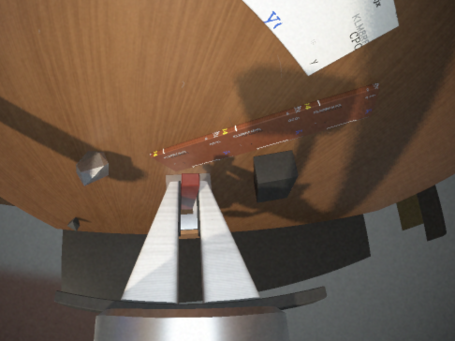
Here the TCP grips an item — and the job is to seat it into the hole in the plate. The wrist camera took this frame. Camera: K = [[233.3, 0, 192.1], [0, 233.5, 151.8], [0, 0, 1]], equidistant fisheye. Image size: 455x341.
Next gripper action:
Swing the item's rear end 2.4° left and 3.4° up in the image, pivoting on its tip. Twist it 2.3° counterclockwise, as seen from its rear end. Then slide it straight in.
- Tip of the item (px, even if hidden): (186, 205)
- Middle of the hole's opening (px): (186, 209)
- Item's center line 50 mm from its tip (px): (189, 188)
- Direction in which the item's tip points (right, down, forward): [-0.05, 0.40, 0.92]
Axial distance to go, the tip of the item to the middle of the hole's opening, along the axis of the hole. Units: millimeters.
Can't tell exactly when looking along the axis: probably 0 to 19 mm. A side view would help.
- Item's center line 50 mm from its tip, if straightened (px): (185, 183)
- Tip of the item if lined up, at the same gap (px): (186, 205)
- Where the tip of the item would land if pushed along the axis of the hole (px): (186, 209)
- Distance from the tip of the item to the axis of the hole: 0.3 mm
